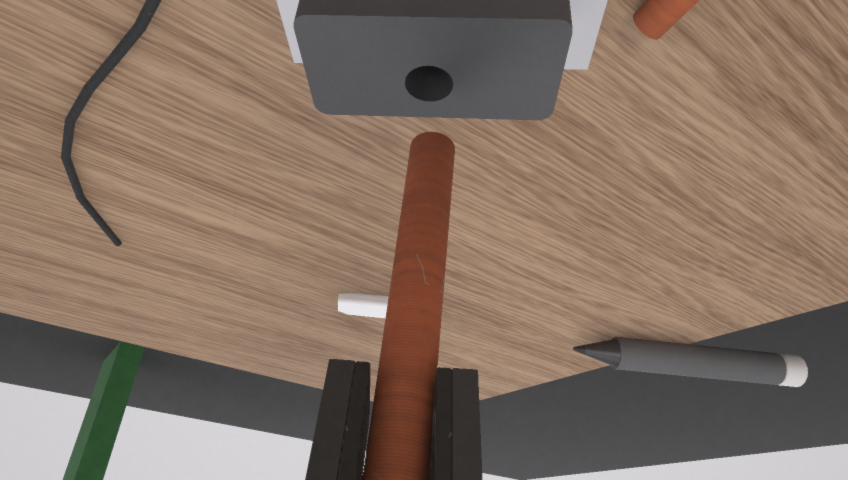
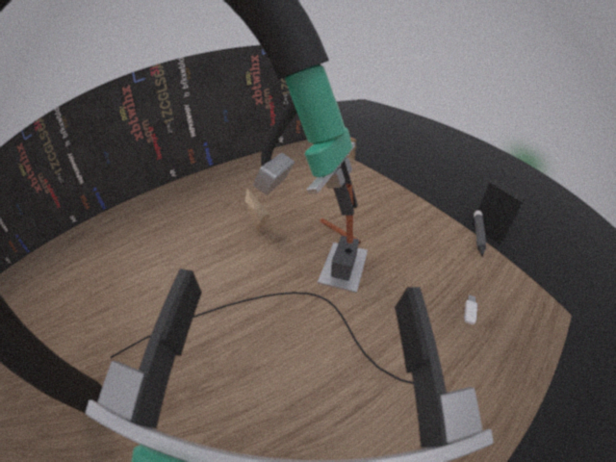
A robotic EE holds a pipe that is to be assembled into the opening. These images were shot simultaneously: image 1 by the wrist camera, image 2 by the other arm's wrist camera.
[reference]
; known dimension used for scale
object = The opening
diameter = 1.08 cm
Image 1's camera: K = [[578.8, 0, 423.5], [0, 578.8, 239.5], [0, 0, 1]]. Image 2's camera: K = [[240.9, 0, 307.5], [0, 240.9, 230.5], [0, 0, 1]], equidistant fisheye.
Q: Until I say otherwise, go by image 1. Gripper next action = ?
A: Tilt the pipe's back end 2° to the right and 6° further from the camera, pivoting on its tip. Shift the pipe 1.7 mm to the left. Then push it straight in.
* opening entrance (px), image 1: (429, 84)
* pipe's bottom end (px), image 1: (432, 148)
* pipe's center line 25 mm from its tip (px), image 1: (421, 246)
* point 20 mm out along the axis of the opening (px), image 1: (423, 155)
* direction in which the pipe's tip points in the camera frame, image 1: [0.09, -0.81, 0.58]
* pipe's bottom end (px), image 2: (350, 241)
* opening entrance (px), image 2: (348, 250)
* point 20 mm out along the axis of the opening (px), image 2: (349, 240)
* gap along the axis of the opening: 17.7 mm
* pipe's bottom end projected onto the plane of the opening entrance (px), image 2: (348, 250)
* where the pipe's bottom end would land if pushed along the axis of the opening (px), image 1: (436, 85)
